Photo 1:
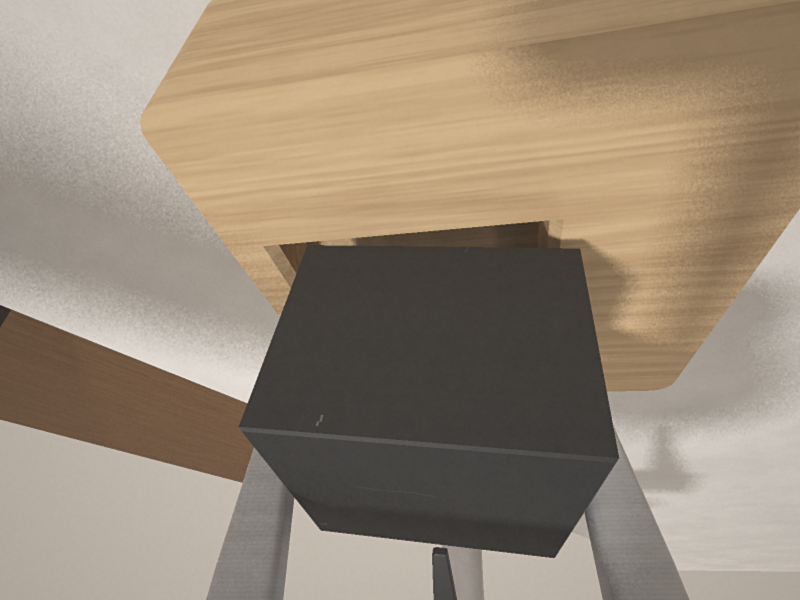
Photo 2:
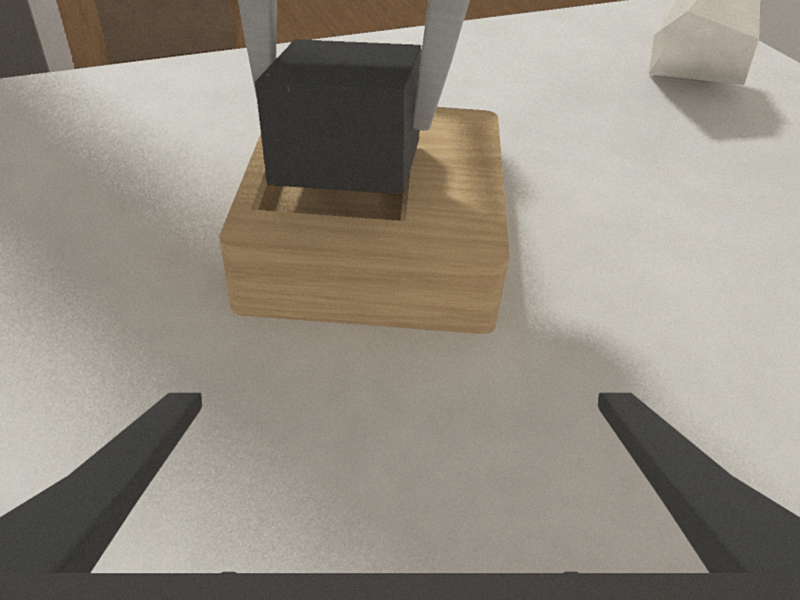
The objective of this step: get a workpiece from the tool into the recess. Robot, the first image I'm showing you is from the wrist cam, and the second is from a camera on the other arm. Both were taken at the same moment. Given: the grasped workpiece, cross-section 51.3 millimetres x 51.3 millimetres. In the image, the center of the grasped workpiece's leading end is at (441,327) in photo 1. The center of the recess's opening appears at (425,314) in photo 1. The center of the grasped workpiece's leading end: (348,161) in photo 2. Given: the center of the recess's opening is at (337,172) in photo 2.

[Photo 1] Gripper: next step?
Swing the workpiece's rear end 4° right and 7° away from the camera, pivoting on its leading end. Twist it 5° counterclockwise, as seen from its rear end. Move the workpiece 3.8 mm left and 1.8 mm away from the camera. Then push it straight in.
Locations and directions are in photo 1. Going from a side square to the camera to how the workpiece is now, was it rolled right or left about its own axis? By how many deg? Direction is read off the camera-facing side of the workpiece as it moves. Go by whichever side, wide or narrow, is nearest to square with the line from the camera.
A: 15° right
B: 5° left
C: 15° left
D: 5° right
B
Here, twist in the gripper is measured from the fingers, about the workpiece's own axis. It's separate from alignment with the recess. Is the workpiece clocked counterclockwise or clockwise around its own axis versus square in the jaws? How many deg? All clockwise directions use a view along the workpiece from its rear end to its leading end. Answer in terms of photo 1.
1° counterclockwise
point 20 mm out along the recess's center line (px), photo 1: (423,392)
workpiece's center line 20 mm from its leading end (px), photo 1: (434,406)
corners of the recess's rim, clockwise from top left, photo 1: (276,251), (551,227), (535,360), (348,366)
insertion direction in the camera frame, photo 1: [0.06, -0.83, 0.56]
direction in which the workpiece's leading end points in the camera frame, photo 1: [0.13, -0.75, 0.65]
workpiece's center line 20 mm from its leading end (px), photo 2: (346,112)
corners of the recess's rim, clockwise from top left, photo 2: (283,133), (408,142), (400,217), (257,206)
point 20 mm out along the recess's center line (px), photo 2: (337,128)
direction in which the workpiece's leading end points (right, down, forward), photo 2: [0.00, 0.81, 0.58]
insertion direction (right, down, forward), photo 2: [-0.05, 0.73, 0.68]
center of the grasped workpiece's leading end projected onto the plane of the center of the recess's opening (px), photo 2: (348,171)
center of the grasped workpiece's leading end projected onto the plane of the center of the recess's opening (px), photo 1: (441,310)
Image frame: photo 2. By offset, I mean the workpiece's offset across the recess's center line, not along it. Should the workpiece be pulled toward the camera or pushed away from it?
pulled
